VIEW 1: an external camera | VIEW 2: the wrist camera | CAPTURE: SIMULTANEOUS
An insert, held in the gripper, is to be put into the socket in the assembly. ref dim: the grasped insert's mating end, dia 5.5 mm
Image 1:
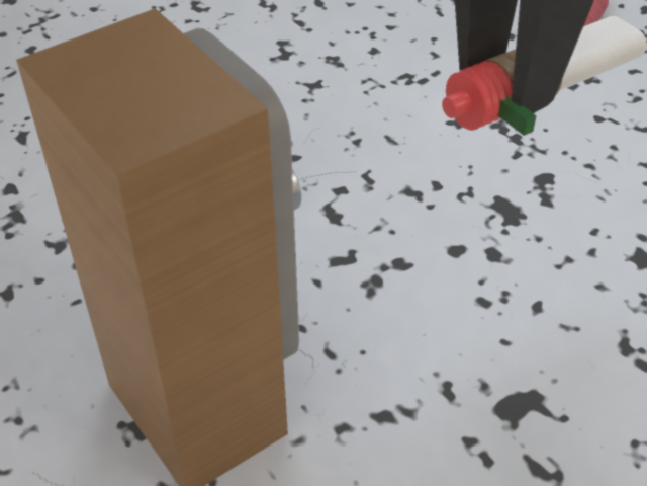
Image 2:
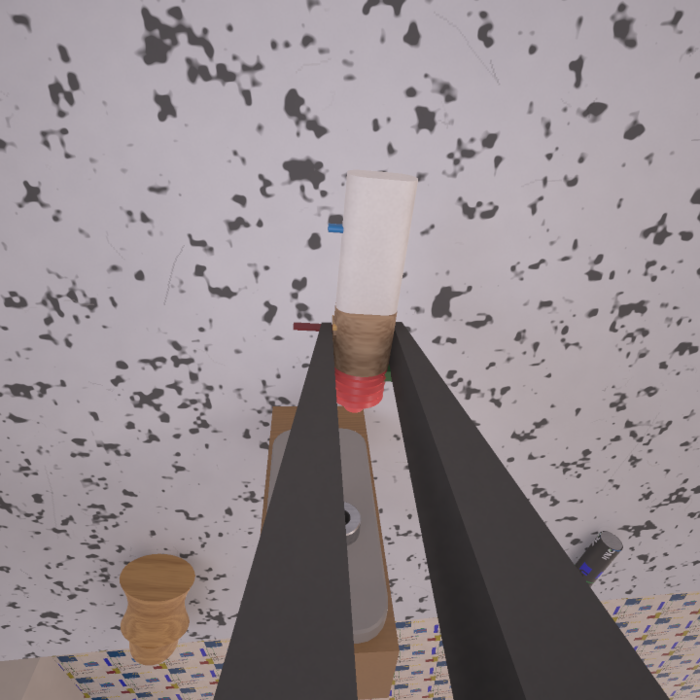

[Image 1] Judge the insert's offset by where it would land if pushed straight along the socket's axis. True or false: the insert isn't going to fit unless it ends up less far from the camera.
False
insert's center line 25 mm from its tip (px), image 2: (363, 327)
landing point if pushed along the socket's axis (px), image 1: (289, 185)
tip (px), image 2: (353, 406)

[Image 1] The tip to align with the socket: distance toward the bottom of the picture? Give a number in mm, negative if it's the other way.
-1.5
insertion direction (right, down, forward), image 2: [-0.05, 0.84, 0.55]
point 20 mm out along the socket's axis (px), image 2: (343, 475)
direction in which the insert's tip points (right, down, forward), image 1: [-0.83, 0.37, -0.41]
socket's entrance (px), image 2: (340, 517)
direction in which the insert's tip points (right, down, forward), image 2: [-0.10, 0.86, 0.51]
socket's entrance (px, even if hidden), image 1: (285, 180)
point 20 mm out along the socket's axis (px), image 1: (355, 146)
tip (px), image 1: (448, 108)
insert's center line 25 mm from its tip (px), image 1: (524, 77)
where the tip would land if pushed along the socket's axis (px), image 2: (345, 516)
